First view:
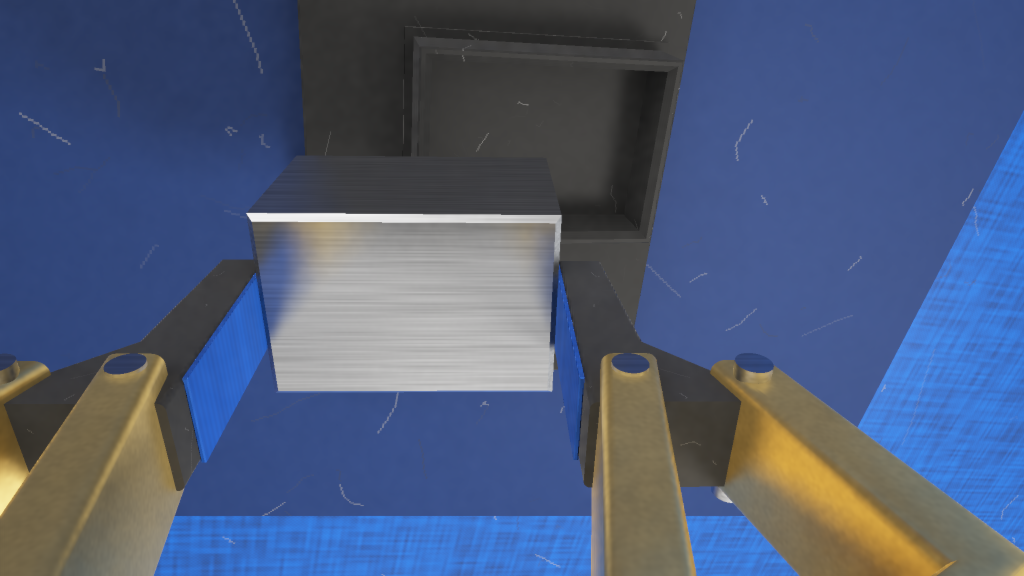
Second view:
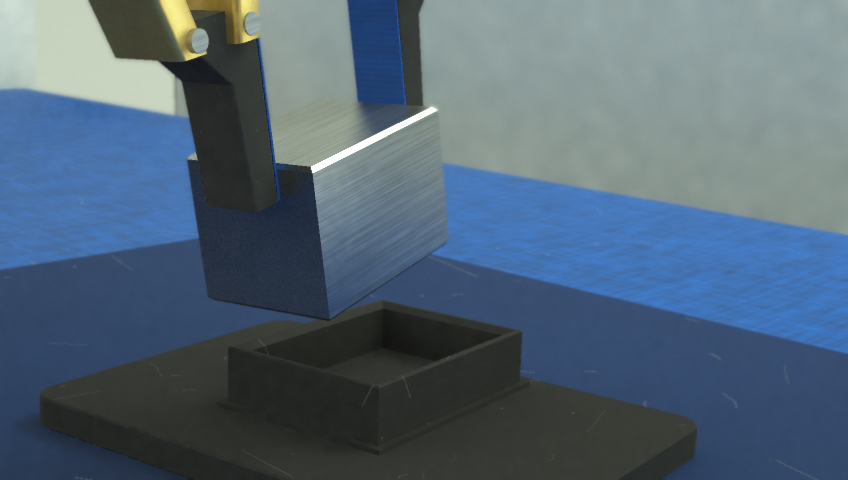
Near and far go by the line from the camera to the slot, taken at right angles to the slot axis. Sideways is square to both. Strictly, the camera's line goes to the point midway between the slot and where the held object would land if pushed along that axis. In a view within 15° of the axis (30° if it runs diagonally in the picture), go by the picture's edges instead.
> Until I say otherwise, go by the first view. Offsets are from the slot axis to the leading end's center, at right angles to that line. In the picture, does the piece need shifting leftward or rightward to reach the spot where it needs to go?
It needs shifting rightward.

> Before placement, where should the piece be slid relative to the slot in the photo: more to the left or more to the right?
It should be slid more to the right.

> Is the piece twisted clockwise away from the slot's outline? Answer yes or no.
No

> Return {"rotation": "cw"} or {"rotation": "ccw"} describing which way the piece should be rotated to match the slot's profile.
{"rotation": "cw"}

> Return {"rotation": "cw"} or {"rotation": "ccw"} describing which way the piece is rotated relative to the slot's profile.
{"rotation": "ccw"}

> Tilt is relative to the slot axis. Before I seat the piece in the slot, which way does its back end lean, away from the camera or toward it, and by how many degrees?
Toward the camera, by 6 degrees.

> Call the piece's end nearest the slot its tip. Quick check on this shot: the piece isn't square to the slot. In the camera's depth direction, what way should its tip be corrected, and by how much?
Toward the camera, 6°

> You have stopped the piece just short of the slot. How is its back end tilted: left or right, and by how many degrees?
Left, 9°

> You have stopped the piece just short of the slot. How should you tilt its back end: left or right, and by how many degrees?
Right, 9°

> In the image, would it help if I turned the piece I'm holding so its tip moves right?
No
